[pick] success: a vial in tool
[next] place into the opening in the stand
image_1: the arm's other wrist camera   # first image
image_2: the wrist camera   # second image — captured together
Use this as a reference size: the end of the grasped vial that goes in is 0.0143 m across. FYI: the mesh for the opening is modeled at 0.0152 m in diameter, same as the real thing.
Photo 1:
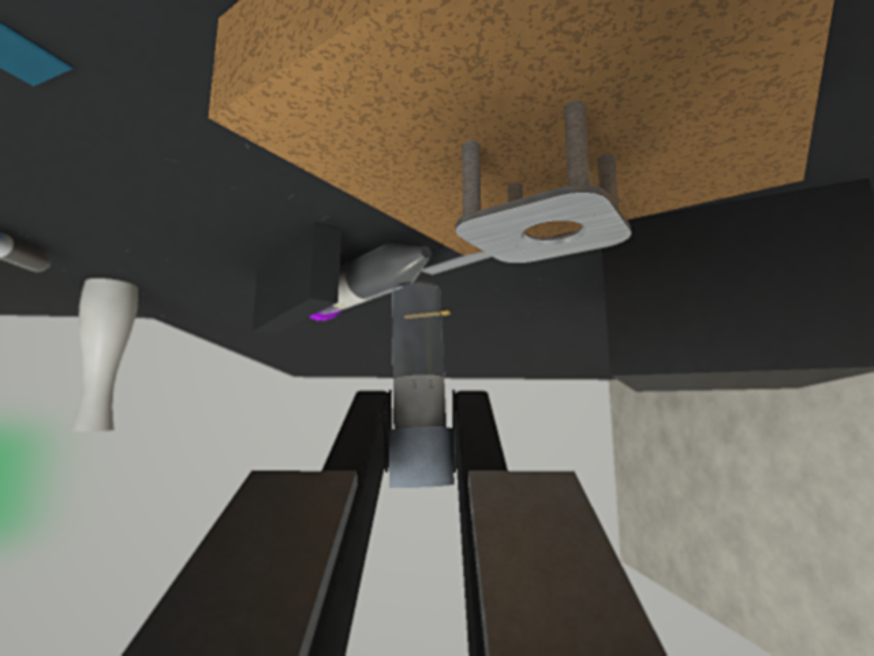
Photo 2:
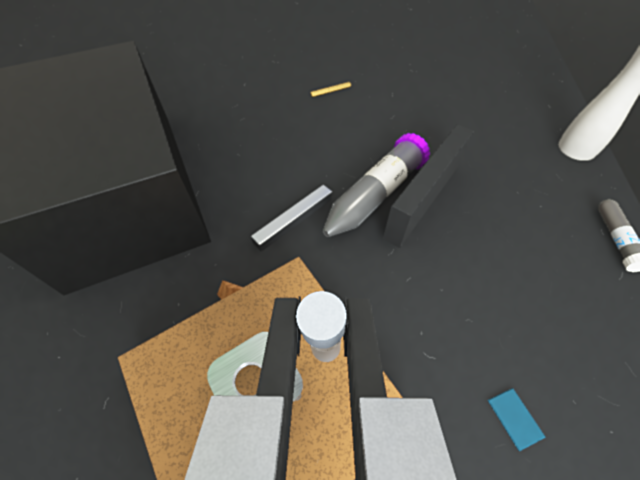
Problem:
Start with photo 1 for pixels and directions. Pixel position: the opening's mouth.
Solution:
(553, 233)

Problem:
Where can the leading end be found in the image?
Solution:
(416, 289)

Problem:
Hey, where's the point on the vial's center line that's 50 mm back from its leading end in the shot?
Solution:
(421, 465)

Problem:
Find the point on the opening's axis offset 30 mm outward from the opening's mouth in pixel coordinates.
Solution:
(558, 342)

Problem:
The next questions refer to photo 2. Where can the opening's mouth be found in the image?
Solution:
(249, 379)

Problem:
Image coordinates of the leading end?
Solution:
(325, 347)

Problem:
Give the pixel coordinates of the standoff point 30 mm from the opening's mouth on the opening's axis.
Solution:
(237, 363)

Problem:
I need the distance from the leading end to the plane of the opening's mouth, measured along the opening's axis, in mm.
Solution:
12.0 mm

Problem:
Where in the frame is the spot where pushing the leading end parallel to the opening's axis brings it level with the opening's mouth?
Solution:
(325, 354)

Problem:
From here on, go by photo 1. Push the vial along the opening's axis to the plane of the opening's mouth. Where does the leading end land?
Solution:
(416, 250)

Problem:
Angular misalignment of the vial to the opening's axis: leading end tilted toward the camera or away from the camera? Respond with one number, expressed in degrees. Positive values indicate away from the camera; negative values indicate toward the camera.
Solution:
5

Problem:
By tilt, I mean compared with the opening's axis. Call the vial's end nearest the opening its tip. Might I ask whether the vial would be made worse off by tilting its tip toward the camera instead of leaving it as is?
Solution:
No

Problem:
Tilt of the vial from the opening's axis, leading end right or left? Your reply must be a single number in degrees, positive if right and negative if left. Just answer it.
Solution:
-3

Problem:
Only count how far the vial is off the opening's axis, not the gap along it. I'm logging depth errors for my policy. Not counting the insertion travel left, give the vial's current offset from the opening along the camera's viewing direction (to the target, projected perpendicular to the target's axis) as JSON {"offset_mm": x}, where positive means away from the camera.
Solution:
{"offset_mm": 9.3}

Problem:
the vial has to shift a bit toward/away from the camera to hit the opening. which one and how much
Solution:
toward, 9.3 mm

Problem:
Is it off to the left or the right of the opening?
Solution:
left

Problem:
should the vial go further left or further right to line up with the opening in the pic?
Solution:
further right
